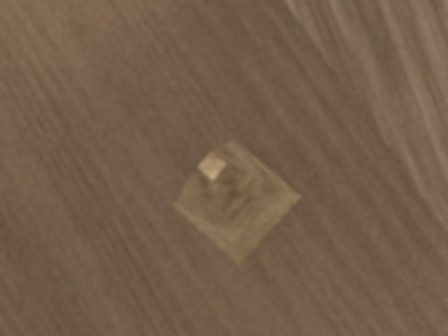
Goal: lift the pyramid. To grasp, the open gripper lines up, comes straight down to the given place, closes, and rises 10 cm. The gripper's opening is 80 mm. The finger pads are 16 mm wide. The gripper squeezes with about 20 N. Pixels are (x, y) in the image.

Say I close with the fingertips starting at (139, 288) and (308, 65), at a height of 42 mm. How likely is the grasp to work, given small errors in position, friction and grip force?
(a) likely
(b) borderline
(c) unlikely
a
